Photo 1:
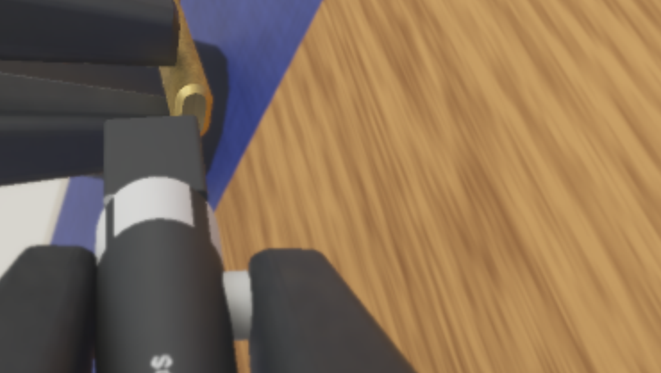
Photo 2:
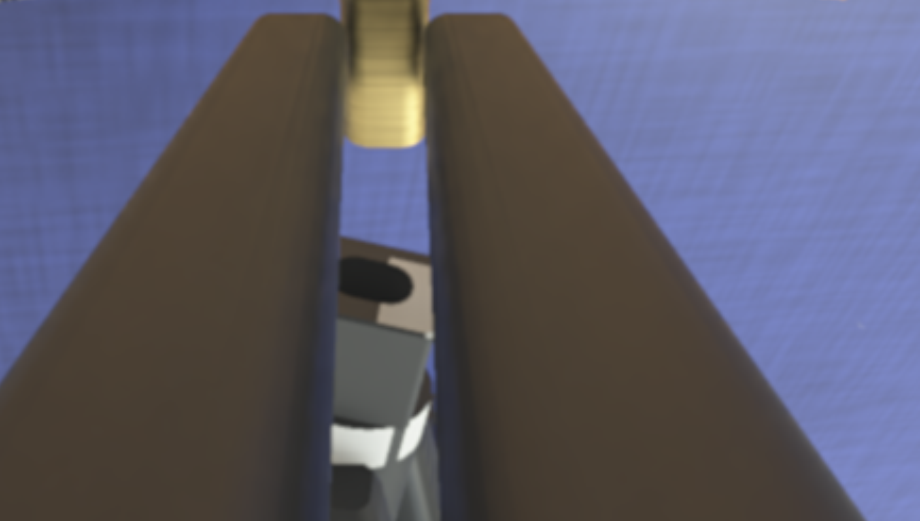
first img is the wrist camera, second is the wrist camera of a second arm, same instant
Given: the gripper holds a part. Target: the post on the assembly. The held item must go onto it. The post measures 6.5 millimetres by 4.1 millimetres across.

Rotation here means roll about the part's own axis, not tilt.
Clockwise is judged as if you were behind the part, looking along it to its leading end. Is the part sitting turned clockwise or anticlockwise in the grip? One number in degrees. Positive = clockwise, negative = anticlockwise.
-2

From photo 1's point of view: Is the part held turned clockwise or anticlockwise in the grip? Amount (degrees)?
2° anticlockwise

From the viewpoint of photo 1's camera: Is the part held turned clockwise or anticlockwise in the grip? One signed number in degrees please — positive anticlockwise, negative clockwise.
2
